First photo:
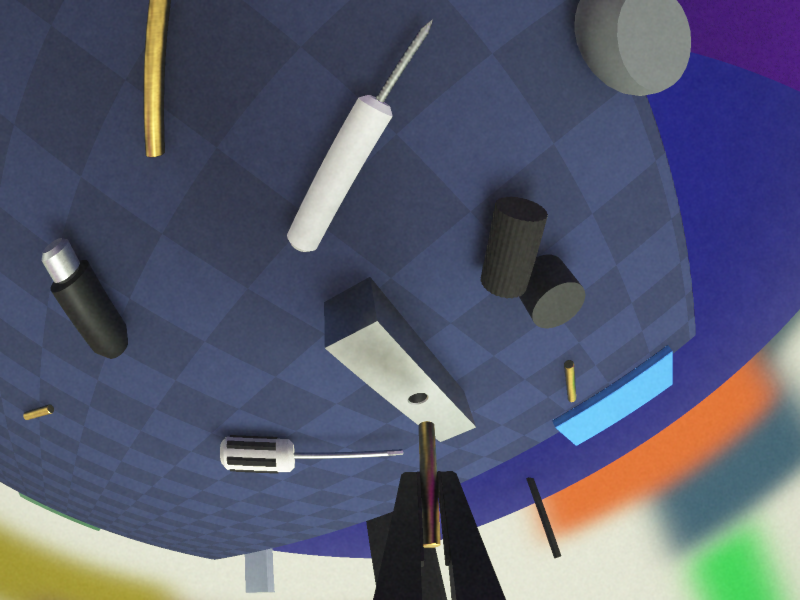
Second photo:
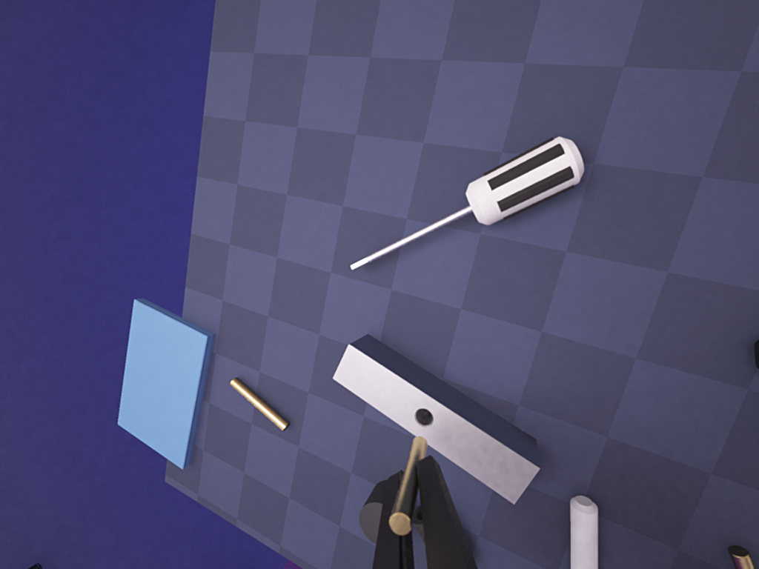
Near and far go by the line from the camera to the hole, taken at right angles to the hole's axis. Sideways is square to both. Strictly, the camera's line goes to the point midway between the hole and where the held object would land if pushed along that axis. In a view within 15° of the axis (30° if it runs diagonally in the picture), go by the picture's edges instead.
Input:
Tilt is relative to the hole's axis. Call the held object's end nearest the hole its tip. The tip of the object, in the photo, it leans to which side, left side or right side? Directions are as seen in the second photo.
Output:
left

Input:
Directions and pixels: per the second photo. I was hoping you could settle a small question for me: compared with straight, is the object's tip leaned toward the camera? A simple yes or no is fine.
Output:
No

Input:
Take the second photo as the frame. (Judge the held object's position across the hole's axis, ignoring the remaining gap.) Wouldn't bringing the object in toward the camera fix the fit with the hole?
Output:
Yes

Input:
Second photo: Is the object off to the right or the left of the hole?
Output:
It's off to the right.
